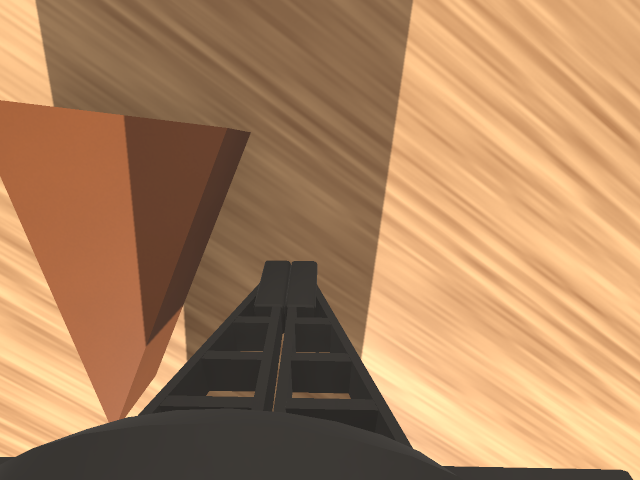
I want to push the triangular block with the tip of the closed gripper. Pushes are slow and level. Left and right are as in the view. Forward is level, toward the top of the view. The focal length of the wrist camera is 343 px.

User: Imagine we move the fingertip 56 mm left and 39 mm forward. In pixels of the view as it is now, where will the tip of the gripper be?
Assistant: (110, 157)

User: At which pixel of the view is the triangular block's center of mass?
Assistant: (132, 226)

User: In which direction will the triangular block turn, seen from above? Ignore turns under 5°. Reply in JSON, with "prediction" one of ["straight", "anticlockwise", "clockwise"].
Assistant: {"prediction": "anticlockwise"}

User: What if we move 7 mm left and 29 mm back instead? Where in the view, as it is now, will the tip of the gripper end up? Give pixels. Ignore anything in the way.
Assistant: (273, 349)

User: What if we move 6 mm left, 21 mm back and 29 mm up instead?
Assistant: (261, 380)

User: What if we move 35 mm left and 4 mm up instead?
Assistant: (186, 278)
